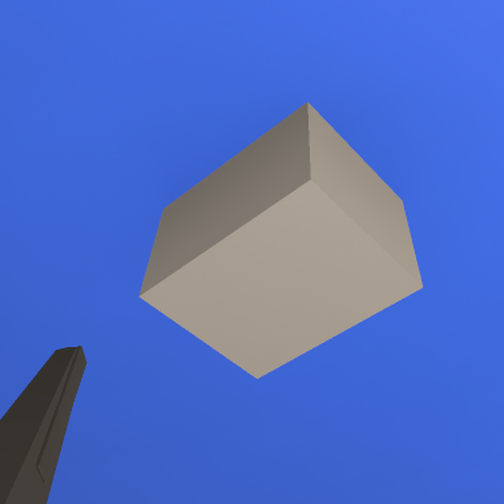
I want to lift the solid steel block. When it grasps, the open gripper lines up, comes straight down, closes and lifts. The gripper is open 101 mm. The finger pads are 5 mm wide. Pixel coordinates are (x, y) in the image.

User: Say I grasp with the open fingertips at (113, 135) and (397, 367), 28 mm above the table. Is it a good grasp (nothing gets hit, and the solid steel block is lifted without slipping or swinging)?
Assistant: Yes
